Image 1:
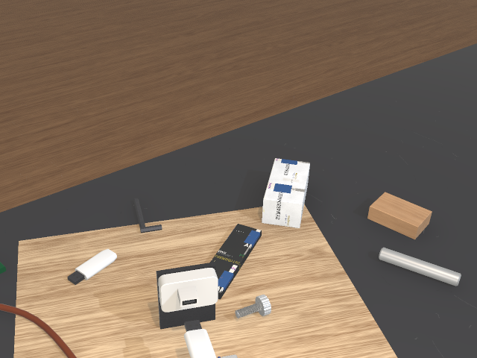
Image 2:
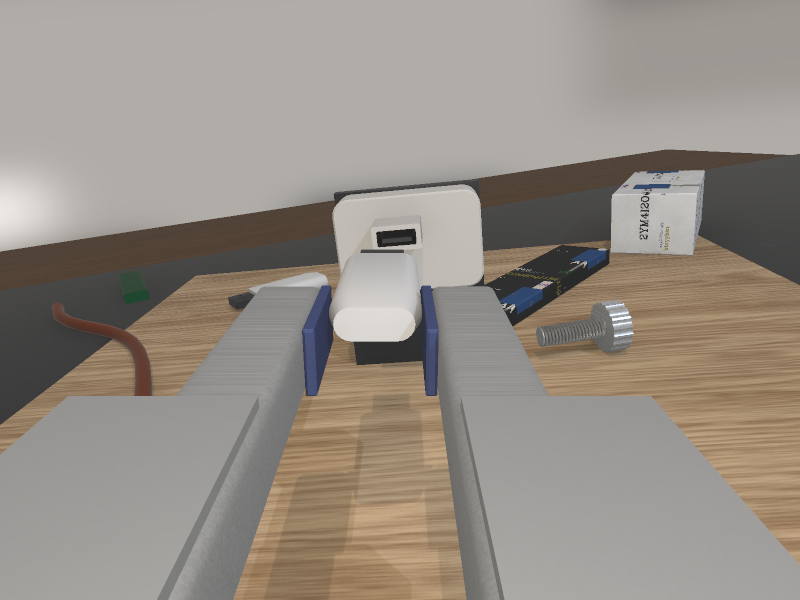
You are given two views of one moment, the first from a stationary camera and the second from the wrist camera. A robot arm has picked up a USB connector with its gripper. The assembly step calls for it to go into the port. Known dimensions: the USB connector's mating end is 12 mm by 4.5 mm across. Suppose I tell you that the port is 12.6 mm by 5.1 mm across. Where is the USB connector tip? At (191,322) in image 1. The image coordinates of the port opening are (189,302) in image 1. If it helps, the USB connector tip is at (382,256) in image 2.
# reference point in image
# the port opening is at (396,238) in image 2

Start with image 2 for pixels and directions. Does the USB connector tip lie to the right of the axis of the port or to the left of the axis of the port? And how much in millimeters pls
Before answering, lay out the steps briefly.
Tip at (382,256), port at (396,238)
Gap along the axis ≈ 23.0 mm
Pushed straight in, it lands at (388,238)
Its miss has a component of 8.3 px to the left
Scale that way ≈ 3.13 px/mm
Offset = 8.3 / 3.13 = 2.7 mm
Answer: left, 2.7 mm
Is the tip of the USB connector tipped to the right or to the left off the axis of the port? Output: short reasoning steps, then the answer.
Tip at (382,256)
50 mm back along its center line: (375,317)
If it were straight, that would be at (362,321)
The difference has a component of 12.7 px to the right
At about 5.01 px/mm, that's 12.7 / 5.01 = 2.5 mm
Its tail end leans asin(2.5 / 50) = 3° that way, so its tip points to the left
Answer: left
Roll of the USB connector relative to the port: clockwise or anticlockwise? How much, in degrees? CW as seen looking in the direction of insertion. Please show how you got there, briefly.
Across its tip, its midline runs from (361,256) to (403,256)
Matched to the port, that would run from (361,258) to (403,254)
So it's rolled about 6° clockwise
Answer: clockwise, 6°
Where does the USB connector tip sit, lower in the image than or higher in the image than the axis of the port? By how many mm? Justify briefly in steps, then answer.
Tip at (382,256), port at (396,238)
Gap along the axis ≈ 23.0 mm
Pushed straight in, it lands at (388,238)
Its miss has a component of 0.5 px toward the bottom of the picture
Scale that way ≈ 3.07 px/mm
Offset = 0.5 / 3.07 = 0.2 mm
Answer: lower, 0.2 mm
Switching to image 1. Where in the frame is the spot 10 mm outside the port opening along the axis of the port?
(191,310)
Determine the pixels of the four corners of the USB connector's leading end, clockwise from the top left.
(184,321), (198,319), (198,323), (184,325)
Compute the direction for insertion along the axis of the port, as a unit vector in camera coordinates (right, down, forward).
[-0.26, -0.55, 0.80]
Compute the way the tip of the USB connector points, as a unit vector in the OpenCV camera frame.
[-0.31, -0.53, 0.79]
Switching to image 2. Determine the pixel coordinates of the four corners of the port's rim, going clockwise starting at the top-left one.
(375,231), (415,228), (416,244), (377,247)
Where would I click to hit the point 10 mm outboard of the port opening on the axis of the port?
(394,245)
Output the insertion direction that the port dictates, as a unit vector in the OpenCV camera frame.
[0.05, -0.33, 0.94]
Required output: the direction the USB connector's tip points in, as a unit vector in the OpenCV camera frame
[0.00, -0.31, 0.95]
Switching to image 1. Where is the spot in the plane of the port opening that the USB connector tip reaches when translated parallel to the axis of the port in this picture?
(186,302)
